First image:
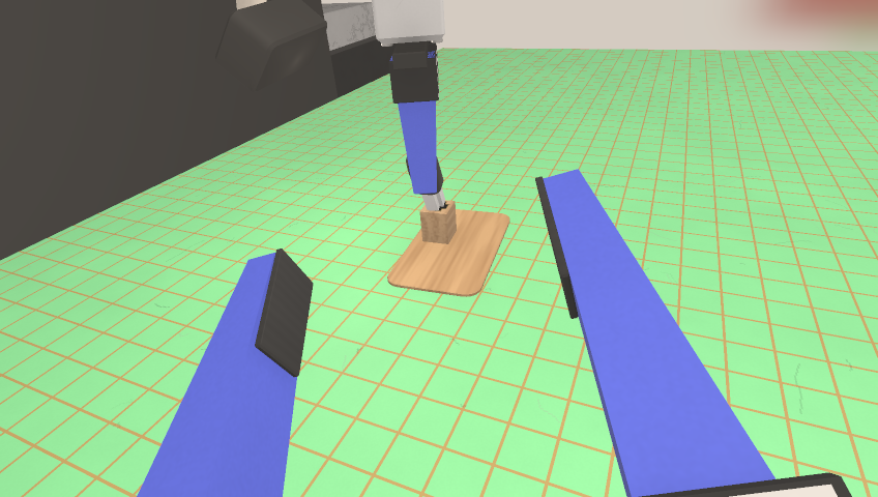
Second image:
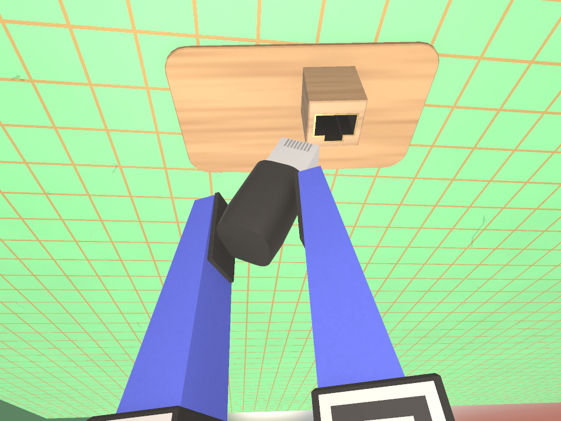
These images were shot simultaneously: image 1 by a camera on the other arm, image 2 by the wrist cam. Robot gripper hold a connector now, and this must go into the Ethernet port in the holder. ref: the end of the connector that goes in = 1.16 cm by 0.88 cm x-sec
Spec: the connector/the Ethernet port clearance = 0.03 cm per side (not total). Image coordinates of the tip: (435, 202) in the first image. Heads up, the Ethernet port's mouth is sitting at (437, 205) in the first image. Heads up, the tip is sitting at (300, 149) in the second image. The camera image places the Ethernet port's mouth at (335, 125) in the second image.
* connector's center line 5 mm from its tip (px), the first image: (433, 197)
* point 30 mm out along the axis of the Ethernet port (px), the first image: (434, 157)
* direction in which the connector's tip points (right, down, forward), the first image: [0.20, 0.54, 0.82]
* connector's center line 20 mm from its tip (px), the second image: (273, 195)
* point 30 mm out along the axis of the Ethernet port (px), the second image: (353, 197)
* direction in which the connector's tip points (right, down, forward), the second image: [0.39, -0.70, 0.61]
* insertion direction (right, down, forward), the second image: [-0.04, -0.76, 0.65]
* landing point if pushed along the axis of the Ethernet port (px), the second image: (298, 133)
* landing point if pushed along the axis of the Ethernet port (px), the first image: (436, 214)

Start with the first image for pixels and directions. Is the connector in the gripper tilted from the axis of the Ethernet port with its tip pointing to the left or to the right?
right

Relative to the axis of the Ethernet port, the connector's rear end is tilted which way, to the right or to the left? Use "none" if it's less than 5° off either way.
left

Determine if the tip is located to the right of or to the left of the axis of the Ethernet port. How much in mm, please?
left, 1 mm

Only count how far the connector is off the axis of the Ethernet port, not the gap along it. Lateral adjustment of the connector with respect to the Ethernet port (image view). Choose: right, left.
Right

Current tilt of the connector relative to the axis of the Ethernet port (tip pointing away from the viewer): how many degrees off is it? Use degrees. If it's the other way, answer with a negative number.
+23.6

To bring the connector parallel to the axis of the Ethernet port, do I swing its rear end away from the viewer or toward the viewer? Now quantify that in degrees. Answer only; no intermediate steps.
away, 23.6°

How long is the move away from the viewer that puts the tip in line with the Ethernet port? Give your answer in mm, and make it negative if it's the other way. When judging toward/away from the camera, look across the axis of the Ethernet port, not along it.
+11

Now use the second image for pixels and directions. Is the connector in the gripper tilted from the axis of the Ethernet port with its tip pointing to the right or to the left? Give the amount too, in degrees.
right, 24.4°

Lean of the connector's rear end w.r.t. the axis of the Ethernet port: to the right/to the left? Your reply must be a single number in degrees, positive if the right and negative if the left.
-24.4
